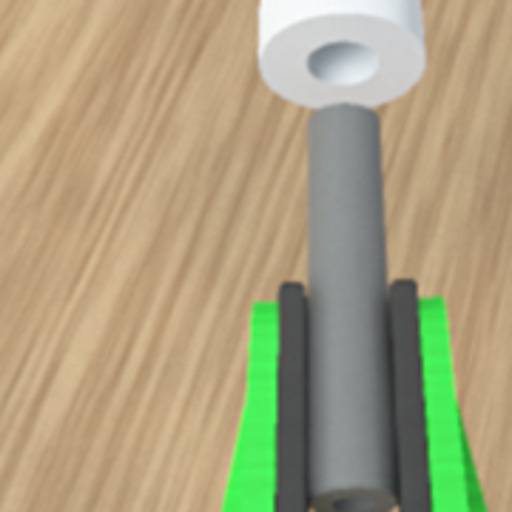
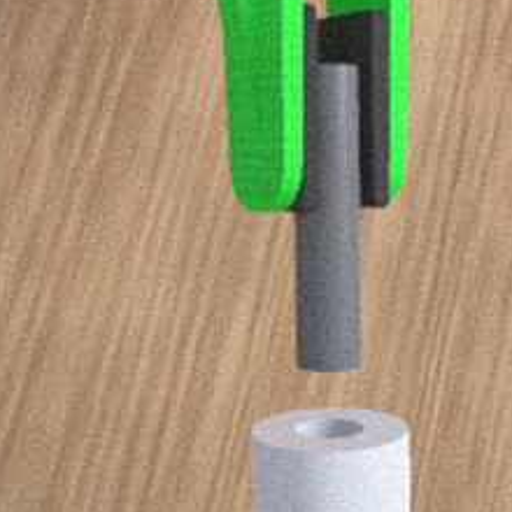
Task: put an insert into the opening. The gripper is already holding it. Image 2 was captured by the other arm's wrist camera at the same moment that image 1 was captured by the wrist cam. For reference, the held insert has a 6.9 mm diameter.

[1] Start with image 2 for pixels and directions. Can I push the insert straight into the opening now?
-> Yes. It's lined up and straight, so push it straight in.
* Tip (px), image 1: (344,123)
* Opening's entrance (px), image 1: (342,63)
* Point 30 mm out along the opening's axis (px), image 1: (350,392)
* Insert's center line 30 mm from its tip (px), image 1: (353,486)
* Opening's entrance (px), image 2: (329,428)
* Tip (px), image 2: (328,364)
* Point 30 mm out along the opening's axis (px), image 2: (325,139)
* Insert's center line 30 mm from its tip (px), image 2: (324,77)
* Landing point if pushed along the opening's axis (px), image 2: (329,428)
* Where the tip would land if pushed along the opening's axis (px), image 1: (342,63)

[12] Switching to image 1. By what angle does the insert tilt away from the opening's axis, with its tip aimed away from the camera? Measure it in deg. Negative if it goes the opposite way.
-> 0
